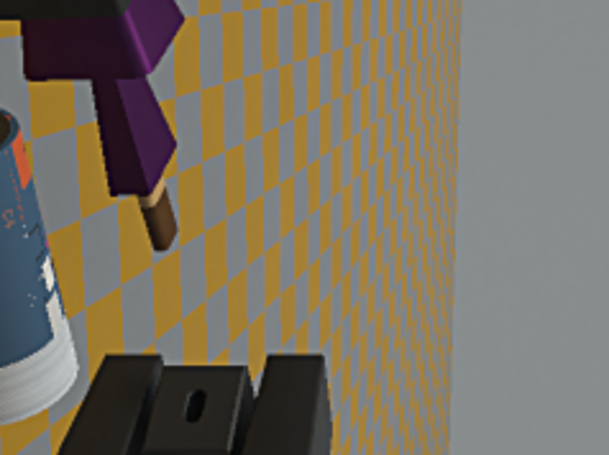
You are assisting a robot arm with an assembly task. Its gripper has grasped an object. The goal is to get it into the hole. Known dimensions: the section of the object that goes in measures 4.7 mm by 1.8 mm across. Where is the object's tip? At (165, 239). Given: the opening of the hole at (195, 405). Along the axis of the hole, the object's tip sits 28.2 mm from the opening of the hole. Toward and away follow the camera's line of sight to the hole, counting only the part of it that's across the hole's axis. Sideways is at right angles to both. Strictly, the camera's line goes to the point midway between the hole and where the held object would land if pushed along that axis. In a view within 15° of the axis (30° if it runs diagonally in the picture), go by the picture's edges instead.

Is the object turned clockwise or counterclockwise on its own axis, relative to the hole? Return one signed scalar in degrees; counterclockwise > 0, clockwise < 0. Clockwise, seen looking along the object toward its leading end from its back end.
-4

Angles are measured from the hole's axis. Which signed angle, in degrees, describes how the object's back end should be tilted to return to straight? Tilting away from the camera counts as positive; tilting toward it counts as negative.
-8°

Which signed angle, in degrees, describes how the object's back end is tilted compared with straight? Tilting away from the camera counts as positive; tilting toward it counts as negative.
+8°
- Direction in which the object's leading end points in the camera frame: [0.07, 0.78, 0.62]
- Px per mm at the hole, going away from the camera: 6.1
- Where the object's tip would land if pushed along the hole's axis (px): (212, 405)
